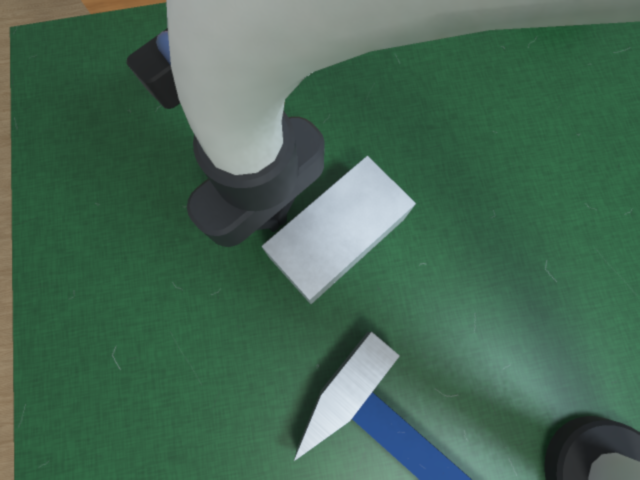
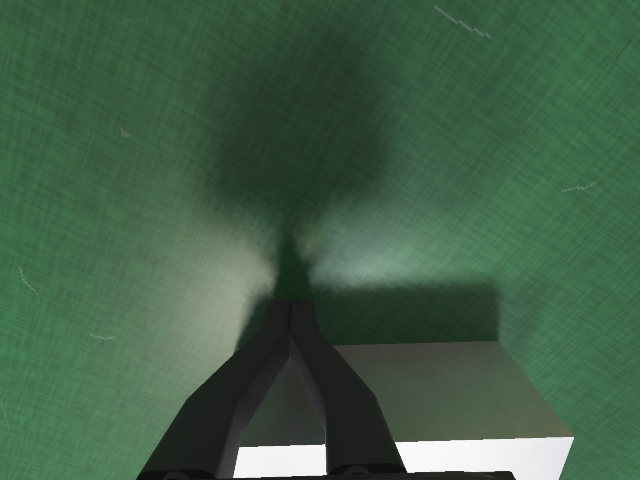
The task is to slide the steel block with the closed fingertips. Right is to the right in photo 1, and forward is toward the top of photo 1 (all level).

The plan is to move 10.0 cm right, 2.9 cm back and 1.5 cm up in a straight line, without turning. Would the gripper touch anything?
Yes
